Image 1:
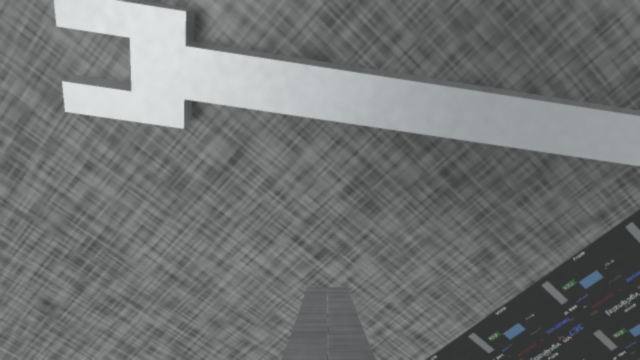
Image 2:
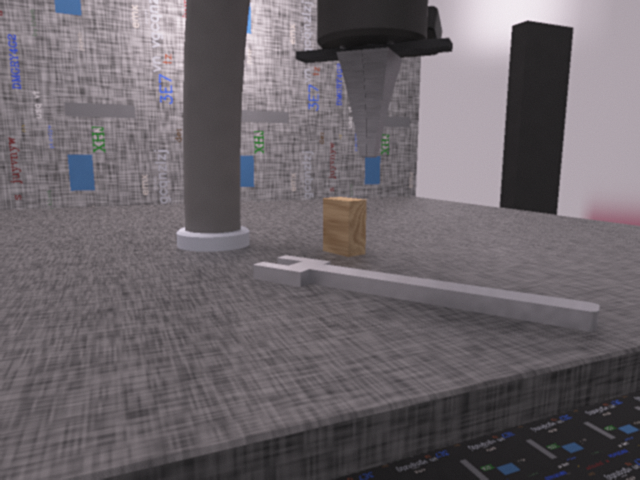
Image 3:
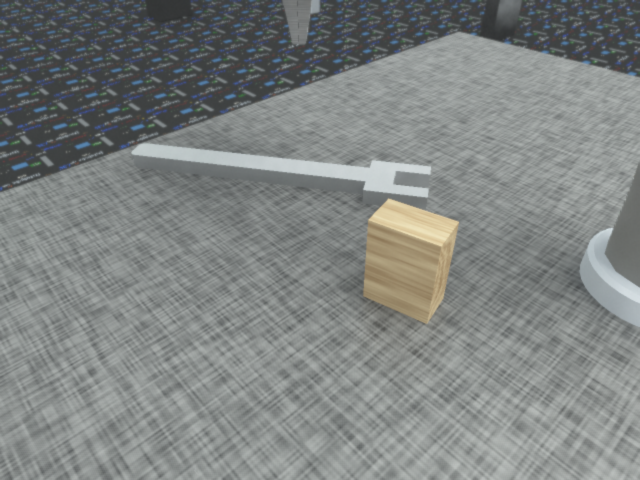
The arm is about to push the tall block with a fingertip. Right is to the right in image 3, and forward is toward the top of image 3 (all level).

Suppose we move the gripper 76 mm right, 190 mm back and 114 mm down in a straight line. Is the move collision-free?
No
